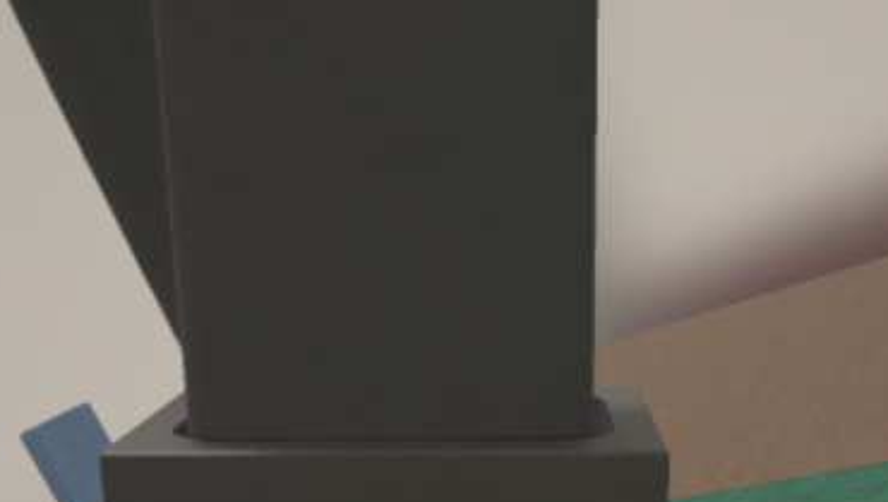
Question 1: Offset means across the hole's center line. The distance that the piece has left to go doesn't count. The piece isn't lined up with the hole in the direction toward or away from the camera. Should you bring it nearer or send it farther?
Farther
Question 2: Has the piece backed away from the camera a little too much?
No
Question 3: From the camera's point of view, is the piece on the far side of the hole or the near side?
The near side
